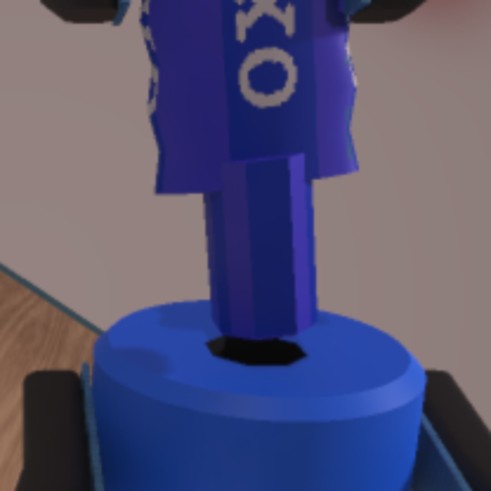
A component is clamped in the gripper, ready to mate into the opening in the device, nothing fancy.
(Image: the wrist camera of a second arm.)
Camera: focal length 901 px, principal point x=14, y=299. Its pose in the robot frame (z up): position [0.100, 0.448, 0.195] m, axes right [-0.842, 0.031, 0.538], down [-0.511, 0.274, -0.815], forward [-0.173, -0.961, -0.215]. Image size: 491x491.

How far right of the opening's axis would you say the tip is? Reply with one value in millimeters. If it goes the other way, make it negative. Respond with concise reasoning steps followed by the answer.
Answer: Tip at x=263, y=324, opening at x=255, y=349
Gap along the axis ≈ 4.7 mm
Pushed straight in, it lands at x=260, y=362
Its miss has a component of 6.4 px right
Scale that way ≈ 8.77 px/mm
Offset = 6.4 / 8.77 = 0.7 mm
So: 0.7

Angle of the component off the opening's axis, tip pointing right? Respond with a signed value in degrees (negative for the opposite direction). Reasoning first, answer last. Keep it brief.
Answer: Tip at x=263, y=324
30 mm back along its center line: x=248, y=54
If it were straight, that would be at x=286, y=52
The difference has a component of 37.6 px left
At about 9.84 px/mm, that's 37.6 / 9.84 = 3.8 mm
Its back end leans asin(3.8 / 30) = 7° that way, so its tip points right
So: 7

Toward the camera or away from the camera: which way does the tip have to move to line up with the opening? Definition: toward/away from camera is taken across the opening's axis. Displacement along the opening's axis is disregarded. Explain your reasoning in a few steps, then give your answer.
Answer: Tip at x=263, y=324, opening at x=255, y=349
Gap along the axis ≈ 4.7 mm
Pushed straight in, it lands at x=260, y=362
Its miss has a component of 12.8 px toward the camera
Scale that way ≈ 2.83 px/mm
Offset = 12.8 / 2.83 = 4.5 mm
So: Away

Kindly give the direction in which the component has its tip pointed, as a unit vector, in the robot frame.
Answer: [-0.64, 0.02, -0.77]

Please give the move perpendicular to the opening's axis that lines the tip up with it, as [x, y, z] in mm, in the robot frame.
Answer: [-0.6, -4.5, 0.4]

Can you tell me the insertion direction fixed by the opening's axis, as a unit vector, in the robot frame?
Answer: [-0.54, -0.01, -0.84]
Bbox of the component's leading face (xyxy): [215, 310, 313, 339]
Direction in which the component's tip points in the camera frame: [0.12, 0.96, 0.26]
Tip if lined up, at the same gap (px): x=258, y=312
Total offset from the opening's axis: 4.6 mm
